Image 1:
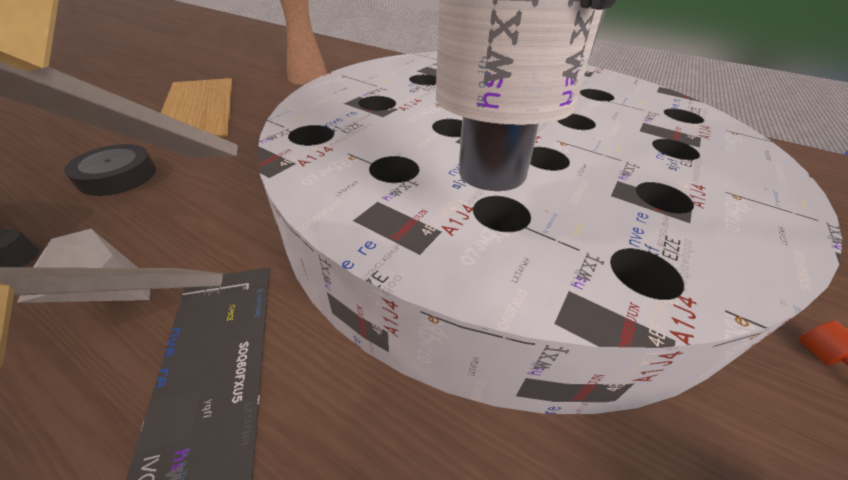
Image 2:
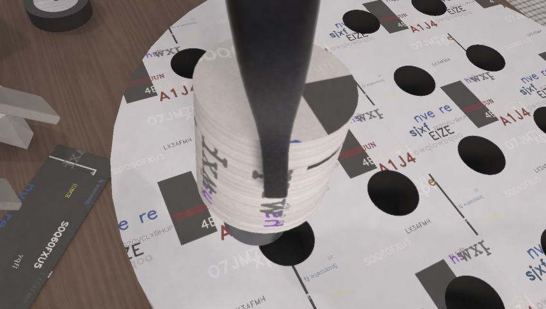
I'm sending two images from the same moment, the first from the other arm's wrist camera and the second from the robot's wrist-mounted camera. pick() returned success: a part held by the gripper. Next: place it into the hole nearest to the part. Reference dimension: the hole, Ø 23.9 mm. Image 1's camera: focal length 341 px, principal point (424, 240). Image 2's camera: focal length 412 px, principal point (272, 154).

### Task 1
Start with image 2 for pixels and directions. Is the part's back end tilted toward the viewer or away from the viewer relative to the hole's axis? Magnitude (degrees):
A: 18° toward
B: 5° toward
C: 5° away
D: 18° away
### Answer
C
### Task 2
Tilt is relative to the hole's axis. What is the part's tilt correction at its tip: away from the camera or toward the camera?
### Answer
The tip needs 5° away from the camera.
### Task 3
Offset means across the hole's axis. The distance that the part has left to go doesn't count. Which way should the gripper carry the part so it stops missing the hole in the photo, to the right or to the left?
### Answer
It should carry it to the right.
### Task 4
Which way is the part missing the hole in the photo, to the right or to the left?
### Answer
It's missing it to the left.
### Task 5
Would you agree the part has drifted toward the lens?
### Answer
Yes
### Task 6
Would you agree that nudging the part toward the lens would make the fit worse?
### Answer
Yes
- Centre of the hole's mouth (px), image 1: (501, 212)
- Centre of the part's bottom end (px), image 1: (491, 174)
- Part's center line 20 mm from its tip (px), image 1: (500, 114)
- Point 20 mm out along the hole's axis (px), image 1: (512, 170)
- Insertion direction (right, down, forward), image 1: [-0.04, 0.72, 0.69]
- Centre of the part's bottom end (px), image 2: (255, 217)
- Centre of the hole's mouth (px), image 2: (286, 237)
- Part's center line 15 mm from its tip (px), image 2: (259, 193)
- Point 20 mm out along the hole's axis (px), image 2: (292, 215)
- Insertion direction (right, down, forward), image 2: [-0.10, 0.57, 0.81]
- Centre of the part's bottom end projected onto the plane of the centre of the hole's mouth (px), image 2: (251, 245)
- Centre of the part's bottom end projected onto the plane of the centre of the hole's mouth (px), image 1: (480, 229)
